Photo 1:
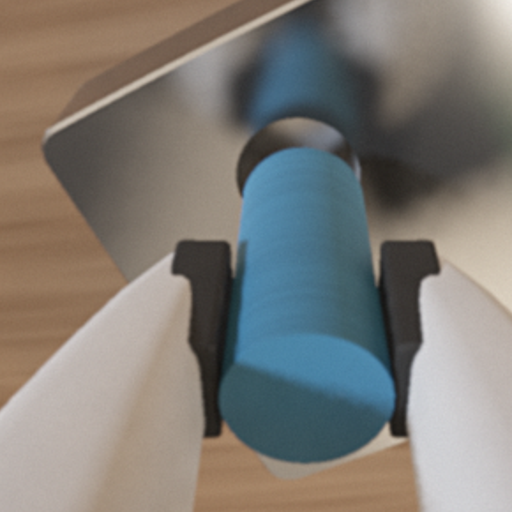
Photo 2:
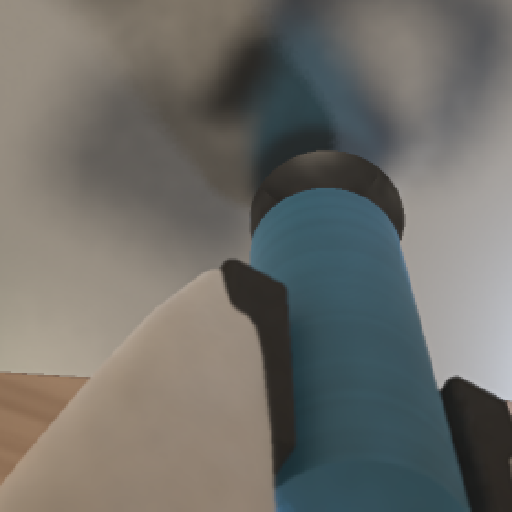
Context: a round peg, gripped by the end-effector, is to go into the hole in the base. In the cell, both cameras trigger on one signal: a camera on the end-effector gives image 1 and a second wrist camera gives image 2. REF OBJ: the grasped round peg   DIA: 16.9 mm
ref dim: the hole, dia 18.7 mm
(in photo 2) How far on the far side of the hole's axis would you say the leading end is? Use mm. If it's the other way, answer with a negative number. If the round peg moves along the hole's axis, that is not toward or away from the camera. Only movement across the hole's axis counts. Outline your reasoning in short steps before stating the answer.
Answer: Photo 2: leading end at (325, 257), hole at (326, 222)
Photo 1: leading end at (303, 202), hole at (297, 176)
Let g be the gap along the axis, d the offset away from photo 2's camera, and s the offset to the right in photo 2
s ≈ -0.7 mm
In photo 2 it looks 3.8 mm out along the axis: 0.48 g + 0.88 d + 0.01 s = 3.8
In photo 1 it looks 3.7 mm out along the axis: 0.43 g - 0.69 d + 0.58 s = 3.7
Solving: g = 8.8 mm, d = -0.5 mm
So: -0.5
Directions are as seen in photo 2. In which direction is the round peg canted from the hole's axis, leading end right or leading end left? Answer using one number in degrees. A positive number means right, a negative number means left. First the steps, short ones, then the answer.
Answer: Leading end at (325, 257)
30 mm back along its center line: (346, 444)
If it were straight, that would be at (350, 446)
The difference has a component of 3.2 px left
At about 12.14 px/mm, that's 3.2 / 12.14 = 0.3 mm
Its tail end leans asin(0.3 / 30) = 1° that way, so its leading end points right
So: +1
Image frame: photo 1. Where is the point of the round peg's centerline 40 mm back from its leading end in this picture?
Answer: (306, 390)
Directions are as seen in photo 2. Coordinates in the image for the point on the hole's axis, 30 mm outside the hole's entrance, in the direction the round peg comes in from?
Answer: (349, 382)
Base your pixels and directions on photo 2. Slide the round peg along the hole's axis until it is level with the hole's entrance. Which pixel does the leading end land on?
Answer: (320, 219)
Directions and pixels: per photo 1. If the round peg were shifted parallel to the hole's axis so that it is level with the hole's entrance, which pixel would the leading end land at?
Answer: (303, 175)
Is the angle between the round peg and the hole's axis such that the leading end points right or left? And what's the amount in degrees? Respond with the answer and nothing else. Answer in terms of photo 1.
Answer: left, 1 degree
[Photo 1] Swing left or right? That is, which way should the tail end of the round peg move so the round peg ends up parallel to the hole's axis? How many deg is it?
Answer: left, 1 degree
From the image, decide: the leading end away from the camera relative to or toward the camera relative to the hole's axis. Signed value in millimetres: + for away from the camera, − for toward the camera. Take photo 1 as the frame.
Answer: -0.1
